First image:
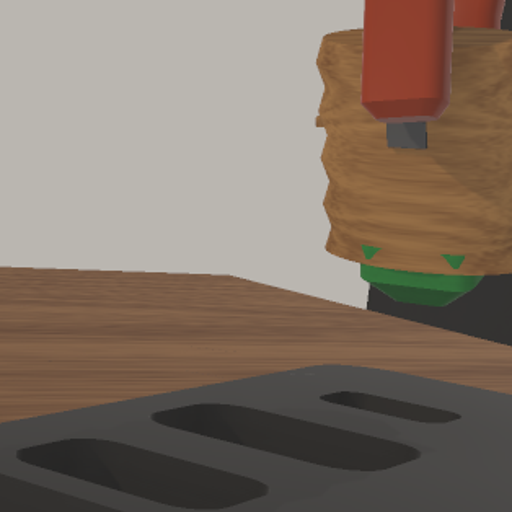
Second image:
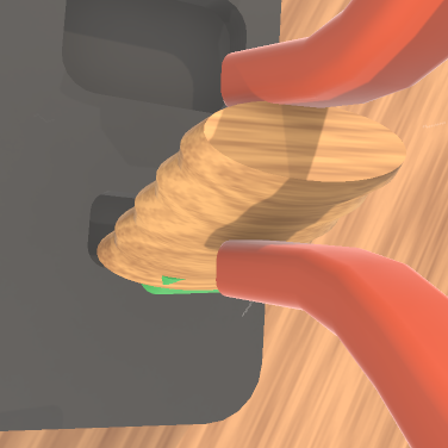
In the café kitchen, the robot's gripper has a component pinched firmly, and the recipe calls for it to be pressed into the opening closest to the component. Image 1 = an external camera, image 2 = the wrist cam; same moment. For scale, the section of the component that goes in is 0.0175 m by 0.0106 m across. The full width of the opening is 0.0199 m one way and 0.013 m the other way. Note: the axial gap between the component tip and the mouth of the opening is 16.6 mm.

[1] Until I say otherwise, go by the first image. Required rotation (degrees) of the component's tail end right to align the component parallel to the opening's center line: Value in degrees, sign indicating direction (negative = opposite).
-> 8
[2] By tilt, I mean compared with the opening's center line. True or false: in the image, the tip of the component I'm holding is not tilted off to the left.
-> True
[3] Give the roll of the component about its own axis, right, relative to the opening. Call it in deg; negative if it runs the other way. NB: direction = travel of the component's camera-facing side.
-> 5
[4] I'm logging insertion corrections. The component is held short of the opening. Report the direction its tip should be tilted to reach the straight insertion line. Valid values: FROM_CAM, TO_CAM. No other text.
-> TO_CAM
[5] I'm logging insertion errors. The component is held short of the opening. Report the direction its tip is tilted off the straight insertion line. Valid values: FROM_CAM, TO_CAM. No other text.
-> FROM_CAM
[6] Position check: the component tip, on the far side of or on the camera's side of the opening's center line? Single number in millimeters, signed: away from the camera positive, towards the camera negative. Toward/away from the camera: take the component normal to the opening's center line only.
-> 6
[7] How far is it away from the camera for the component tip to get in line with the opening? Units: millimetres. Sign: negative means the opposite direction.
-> -6
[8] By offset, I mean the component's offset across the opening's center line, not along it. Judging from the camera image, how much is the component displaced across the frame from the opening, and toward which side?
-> 3 mm toward the right
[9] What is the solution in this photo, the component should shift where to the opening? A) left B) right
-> A
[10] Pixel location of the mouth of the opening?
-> [389, 406]
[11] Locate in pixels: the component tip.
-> [423, 297]
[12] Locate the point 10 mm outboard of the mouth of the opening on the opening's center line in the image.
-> [398, 342]
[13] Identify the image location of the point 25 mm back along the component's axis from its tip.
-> [421, 143]
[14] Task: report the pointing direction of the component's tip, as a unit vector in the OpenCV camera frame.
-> [0.16, 0.88, 0.44]
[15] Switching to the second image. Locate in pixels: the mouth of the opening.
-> [146, 232]
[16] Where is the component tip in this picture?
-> [180, 270]
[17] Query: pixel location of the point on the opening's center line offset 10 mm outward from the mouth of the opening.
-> [168, 229]
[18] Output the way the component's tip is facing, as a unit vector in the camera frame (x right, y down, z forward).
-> [-0.51, 0.45, 0.73]
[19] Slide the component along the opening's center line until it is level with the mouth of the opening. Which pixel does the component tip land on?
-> [142, 272]
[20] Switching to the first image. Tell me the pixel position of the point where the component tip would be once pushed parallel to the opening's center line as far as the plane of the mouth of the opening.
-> [408, 402]
